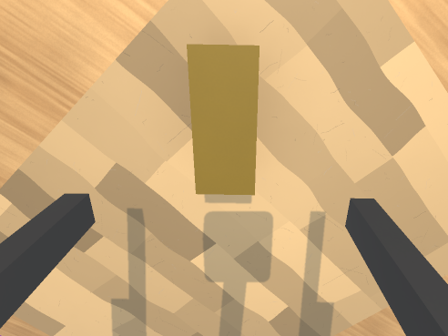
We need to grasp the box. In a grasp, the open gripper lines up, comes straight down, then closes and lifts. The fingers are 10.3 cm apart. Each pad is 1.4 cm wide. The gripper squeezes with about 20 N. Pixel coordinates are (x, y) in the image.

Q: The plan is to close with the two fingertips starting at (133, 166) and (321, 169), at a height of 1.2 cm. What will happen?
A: It's held firmly, and lifts cleanly.
